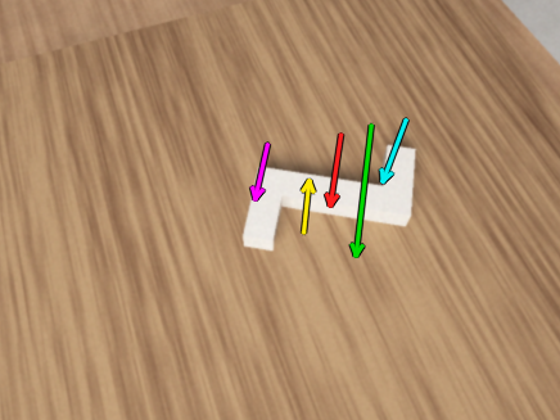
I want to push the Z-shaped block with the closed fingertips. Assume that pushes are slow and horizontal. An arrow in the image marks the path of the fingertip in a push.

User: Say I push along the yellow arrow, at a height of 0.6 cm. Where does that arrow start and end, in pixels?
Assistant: From (303, 232) to (309, 180)

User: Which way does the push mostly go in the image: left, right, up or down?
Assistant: up

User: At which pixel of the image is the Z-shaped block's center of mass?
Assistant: (331, 196)

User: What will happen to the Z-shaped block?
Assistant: It slides, and turns clockwise by about 20° (seen from above).
